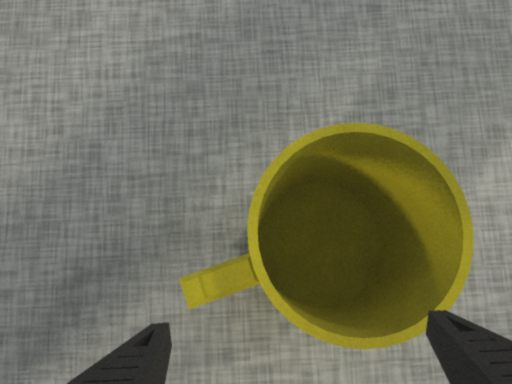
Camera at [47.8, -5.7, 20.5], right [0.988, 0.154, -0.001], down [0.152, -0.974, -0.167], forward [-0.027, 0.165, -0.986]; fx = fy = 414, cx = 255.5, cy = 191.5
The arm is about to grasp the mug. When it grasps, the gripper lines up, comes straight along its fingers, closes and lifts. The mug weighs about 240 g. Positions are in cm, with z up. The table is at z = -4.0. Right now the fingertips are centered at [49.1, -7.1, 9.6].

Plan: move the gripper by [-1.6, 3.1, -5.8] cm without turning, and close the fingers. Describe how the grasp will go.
It's held firmly, and lifts cleanly.
